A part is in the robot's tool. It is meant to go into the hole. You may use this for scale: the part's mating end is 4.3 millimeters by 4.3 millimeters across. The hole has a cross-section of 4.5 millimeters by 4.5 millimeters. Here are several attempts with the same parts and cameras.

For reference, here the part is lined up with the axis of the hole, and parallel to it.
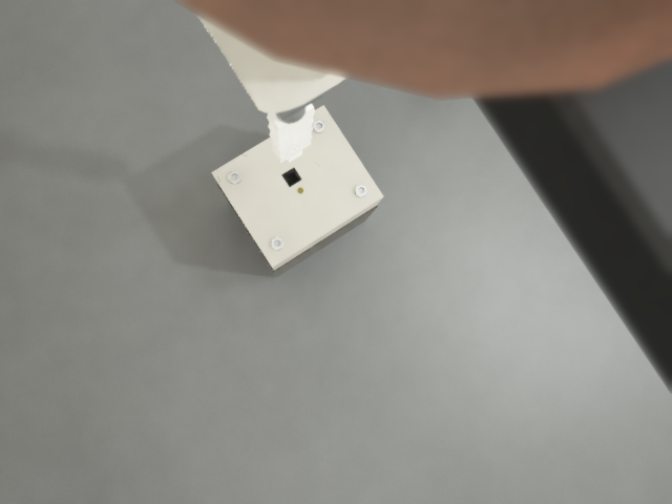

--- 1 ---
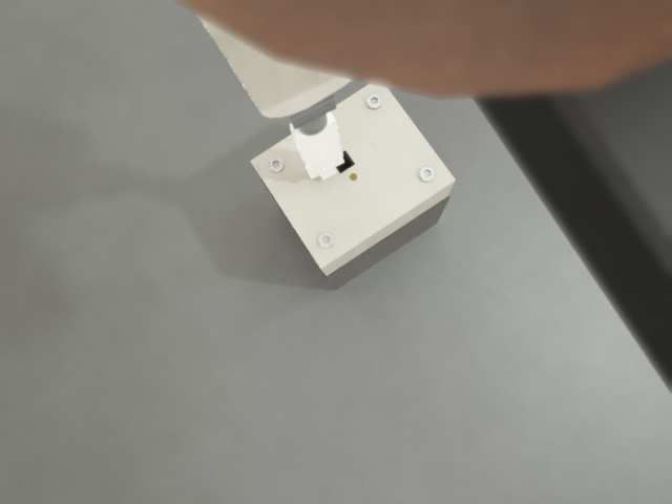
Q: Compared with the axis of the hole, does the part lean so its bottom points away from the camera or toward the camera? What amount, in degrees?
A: 0°
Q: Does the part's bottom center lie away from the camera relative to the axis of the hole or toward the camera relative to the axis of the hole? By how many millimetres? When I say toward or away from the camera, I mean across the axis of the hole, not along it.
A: toward, 1.6 mm
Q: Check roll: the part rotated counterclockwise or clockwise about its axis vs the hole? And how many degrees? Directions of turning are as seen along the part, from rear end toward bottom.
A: clockwise, 6°
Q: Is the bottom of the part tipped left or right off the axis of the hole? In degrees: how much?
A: 0°
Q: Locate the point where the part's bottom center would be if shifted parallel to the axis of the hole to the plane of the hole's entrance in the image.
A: (326, 171)

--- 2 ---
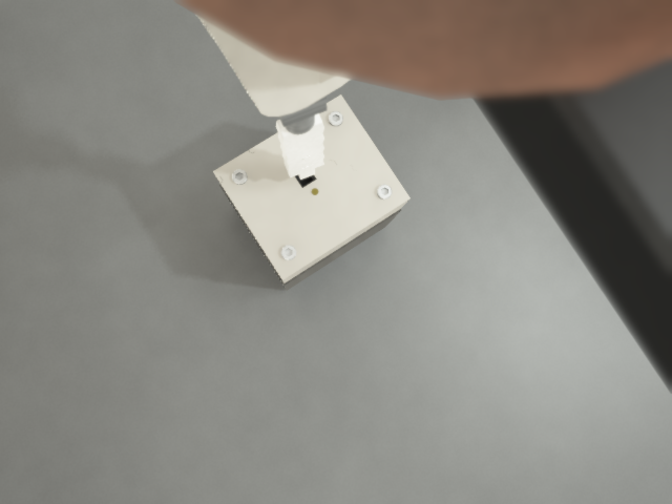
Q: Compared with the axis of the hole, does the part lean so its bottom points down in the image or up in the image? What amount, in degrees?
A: down, 4°
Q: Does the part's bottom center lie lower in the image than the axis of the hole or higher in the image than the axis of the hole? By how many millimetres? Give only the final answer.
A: 0.0 mm
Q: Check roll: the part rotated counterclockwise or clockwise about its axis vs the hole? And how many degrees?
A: clockwise, 11°
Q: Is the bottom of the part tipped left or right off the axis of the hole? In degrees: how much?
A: right, 3°
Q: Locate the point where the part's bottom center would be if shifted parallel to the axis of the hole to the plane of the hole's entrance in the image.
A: (304, 176)

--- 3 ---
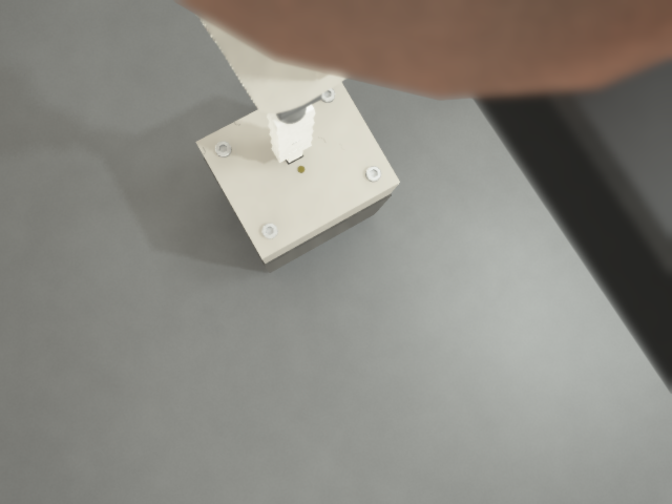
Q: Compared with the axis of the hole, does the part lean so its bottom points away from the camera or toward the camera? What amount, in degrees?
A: 0°
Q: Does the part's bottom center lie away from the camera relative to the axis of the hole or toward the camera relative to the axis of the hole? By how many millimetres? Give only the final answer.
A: 0.0 mm
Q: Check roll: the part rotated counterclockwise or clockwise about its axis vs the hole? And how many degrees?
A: 0°
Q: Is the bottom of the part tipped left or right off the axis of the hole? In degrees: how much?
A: 0°
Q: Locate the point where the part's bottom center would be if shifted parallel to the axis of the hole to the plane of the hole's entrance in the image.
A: (291, 152)

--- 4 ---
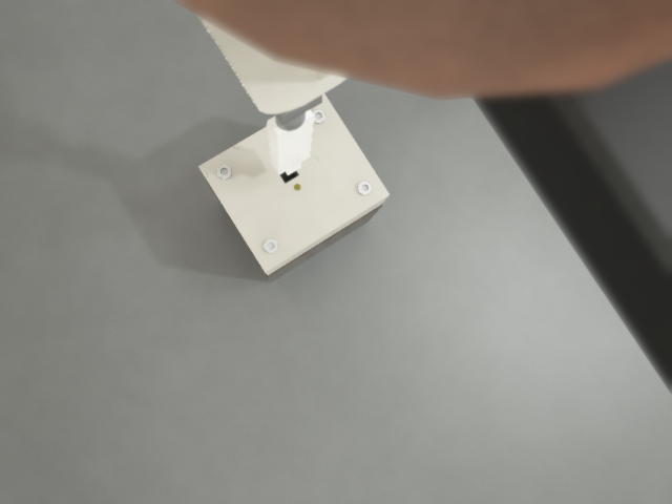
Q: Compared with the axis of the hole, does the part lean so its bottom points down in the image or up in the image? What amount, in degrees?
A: down, 4°
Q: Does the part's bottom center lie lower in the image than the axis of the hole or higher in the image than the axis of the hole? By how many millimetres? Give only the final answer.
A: lower, 0.9 mm
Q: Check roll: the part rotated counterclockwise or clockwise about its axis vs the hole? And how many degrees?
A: 0°
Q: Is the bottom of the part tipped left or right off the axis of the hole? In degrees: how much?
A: 0°
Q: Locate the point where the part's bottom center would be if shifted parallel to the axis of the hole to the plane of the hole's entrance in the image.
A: (290, 175)
